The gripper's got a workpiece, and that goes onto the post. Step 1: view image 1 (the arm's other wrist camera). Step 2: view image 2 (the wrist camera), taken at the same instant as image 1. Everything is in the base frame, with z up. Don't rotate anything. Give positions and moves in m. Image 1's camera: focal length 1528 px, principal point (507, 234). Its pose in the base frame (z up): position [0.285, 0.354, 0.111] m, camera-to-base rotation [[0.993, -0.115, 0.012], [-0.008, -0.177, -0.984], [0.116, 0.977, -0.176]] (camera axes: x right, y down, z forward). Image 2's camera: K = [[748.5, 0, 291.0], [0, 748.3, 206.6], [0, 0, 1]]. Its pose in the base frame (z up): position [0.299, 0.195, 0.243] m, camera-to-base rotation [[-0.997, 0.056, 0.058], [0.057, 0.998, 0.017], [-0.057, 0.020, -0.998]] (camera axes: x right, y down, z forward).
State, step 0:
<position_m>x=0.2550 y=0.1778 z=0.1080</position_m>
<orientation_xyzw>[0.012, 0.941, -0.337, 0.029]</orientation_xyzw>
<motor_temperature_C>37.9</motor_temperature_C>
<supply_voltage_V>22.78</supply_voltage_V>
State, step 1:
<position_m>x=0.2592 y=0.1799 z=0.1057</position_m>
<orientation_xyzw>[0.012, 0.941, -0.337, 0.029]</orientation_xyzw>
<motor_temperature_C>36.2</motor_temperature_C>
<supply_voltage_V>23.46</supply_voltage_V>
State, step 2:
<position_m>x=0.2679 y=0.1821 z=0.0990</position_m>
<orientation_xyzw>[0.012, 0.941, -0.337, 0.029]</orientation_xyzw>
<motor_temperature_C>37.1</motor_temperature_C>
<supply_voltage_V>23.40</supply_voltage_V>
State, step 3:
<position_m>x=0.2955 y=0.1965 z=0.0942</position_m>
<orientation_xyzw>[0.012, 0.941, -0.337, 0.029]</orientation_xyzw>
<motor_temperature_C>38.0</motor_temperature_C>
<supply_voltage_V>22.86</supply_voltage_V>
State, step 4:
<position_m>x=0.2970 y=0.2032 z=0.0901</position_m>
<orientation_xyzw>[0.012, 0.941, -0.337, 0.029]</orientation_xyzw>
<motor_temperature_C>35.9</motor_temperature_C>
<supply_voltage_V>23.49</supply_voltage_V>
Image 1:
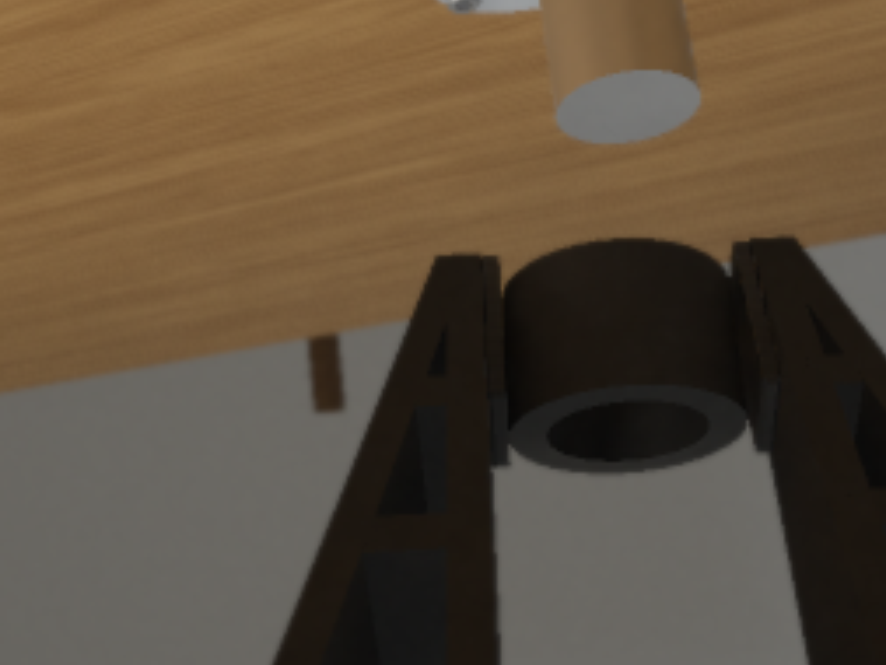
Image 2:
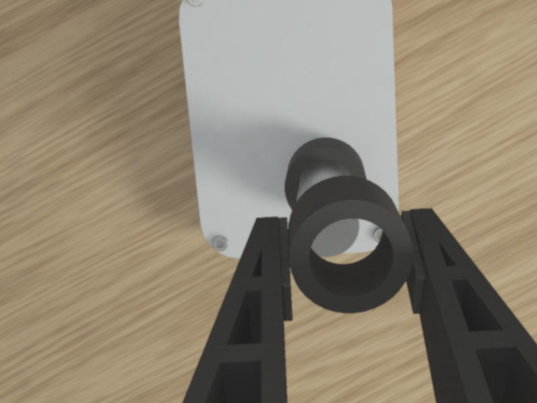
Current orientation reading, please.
[0.012, 0.941, -0.337, 0.029]
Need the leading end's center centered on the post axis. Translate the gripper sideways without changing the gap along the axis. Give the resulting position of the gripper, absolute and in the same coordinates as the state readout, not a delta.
x=0.3008 y=0.2078 z=0.0889
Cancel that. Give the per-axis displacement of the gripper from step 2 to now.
x=0.0291 y=0.0211 z=-0.0089
